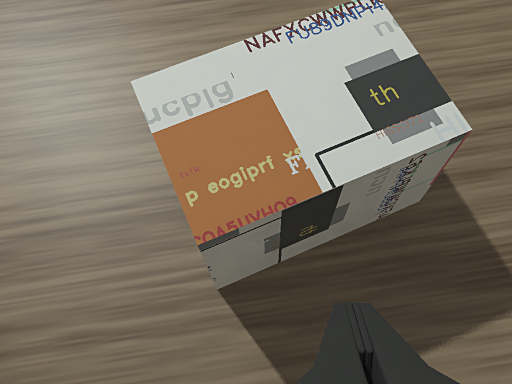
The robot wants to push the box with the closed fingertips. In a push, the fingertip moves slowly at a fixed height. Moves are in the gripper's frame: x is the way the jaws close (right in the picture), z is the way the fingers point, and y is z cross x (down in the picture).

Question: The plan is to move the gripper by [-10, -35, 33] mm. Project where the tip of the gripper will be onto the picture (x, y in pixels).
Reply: [306, 165]

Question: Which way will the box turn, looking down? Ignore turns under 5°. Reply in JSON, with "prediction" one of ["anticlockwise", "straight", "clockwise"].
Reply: {"prediction": "straight"}
